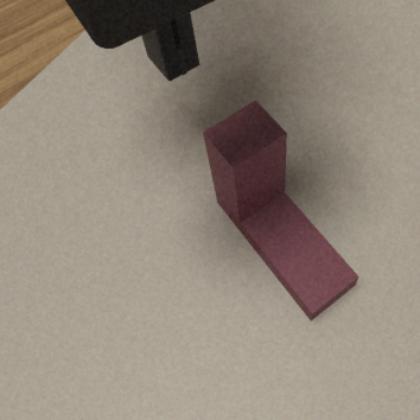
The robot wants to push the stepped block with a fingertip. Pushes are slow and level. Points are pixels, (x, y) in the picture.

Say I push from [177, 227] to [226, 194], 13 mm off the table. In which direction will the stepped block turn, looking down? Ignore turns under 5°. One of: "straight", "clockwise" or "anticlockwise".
clockwise
